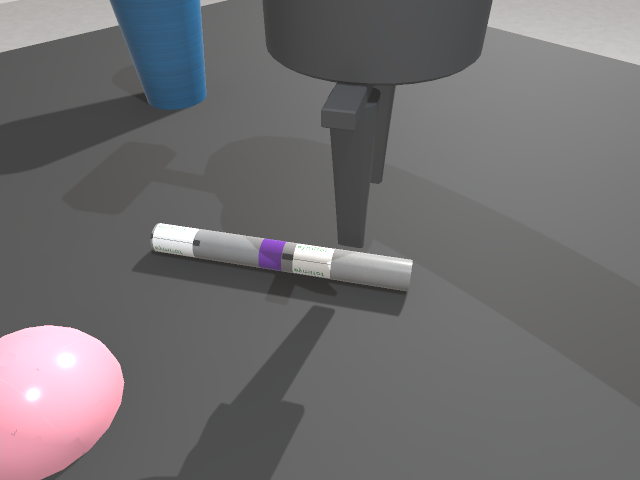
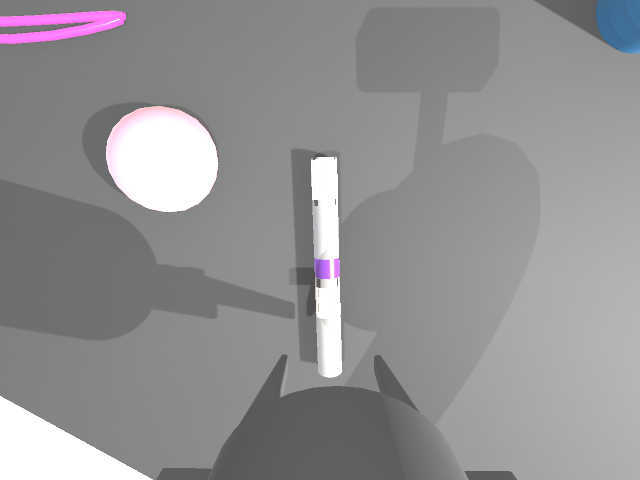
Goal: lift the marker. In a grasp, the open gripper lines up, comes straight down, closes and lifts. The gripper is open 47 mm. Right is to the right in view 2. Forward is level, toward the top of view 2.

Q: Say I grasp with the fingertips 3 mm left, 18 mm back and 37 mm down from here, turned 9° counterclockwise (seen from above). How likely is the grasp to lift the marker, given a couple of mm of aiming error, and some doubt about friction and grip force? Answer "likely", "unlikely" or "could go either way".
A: likely
